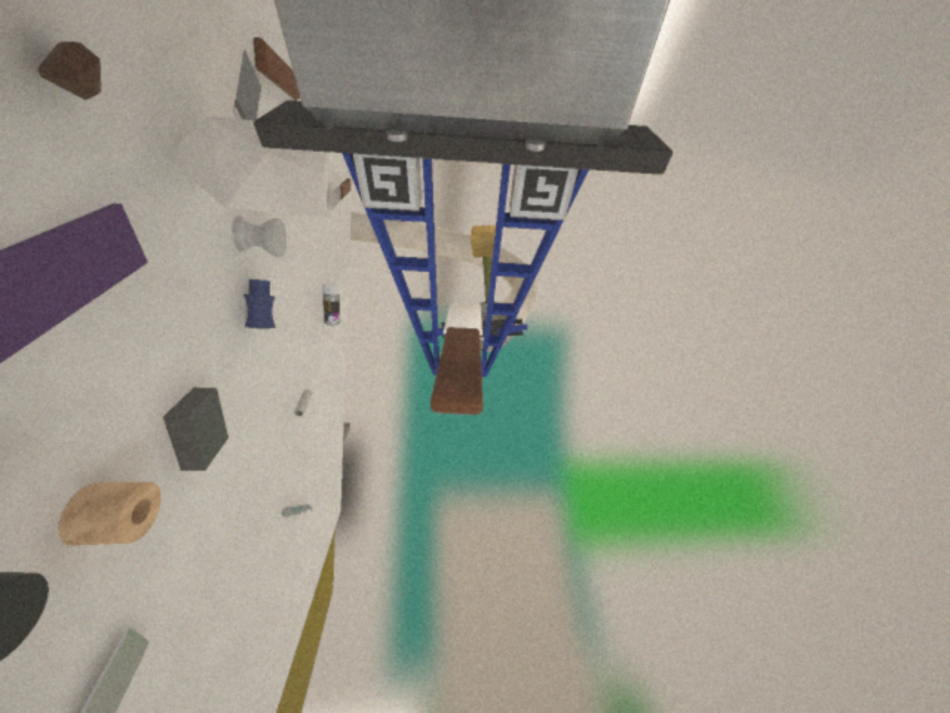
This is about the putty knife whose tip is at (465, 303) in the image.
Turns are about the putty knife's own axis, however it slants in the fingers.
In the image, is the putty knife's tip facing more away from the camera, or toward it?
Away
